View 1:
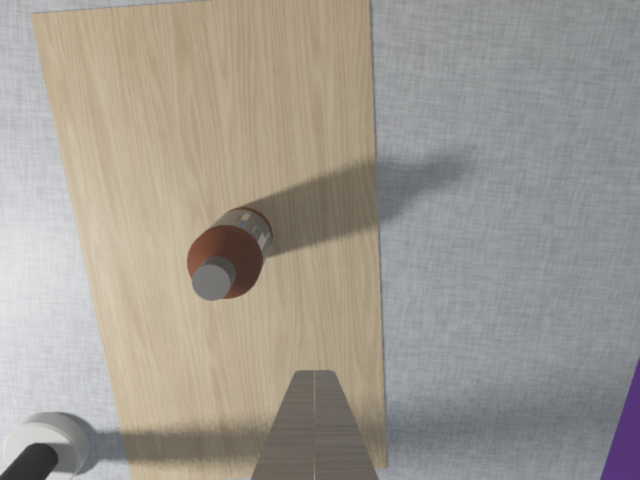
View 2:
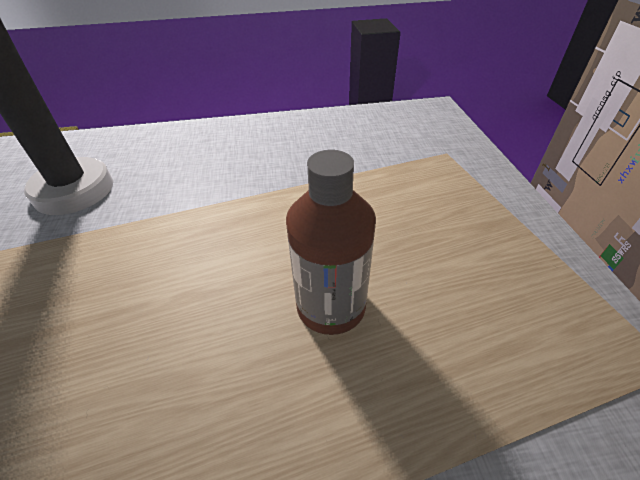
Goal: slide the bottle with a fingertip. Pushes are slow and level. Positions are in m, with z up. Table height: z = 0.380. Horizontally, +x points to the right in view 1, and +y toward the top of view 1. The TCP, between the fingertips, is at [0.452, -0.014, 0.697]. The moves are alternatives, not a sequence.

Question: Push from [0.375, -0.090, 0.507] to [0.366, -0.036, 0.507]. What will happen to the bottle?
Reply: It starts to tip over.

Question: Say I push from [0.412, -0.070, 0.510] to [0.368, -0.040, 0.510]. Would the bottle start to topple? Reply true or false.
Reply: true

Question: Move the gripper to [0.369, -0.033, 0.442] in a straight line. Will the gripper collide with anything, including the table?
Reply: Yes
